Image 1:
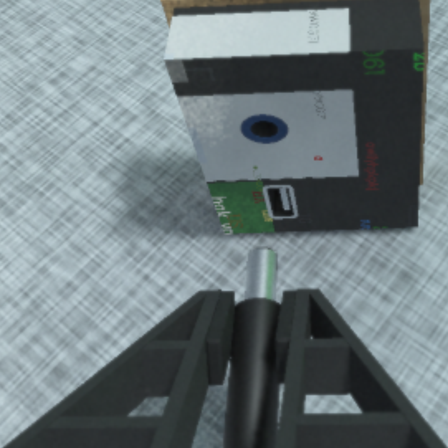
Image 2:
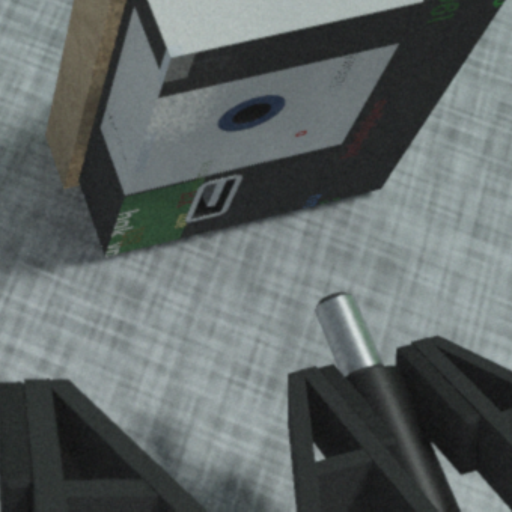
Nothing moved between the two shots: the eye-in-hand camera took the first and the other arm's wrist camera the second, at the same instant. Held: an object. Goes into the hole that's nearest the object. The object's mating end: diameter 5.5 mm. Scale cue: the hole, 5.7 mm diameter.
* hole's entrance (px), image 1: (264, 129)
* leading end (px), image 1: (263, 251)
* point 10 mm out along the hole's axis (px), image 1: (261, 169)
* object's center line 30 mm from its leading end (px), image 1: (251, 422)
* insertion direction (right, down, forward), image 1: [-0.01, -0.76, 0.65]
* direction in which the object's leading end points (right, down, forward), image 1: [-0.01, -0.76, 0.65]
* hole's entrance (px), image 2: (251, 113)
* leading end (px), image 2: (332, 298)
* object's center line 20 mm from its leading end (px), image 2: (395, 448)
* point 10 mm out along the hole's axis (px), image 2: (278, 177)
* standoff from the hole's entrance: 27 mm
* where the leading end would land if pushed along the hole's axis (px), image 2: (256, 118)
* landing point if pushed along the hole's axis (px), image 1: (271, 135)
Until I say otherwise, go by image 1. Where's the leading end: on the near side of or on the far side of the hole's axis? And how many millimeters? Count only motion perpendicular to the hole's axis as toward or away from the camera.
far side, 2 mm
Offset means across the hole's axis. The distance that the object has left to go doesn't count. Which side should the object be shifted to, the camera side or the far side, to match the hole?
The camera side, 2 mm.
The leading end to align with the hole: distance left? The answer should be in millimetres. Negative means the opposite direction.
2
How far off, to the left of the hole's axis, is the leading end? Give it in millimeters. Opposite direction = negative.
-2
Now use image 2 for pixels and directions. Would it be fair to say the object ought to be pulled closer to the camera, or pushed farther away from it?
pulled
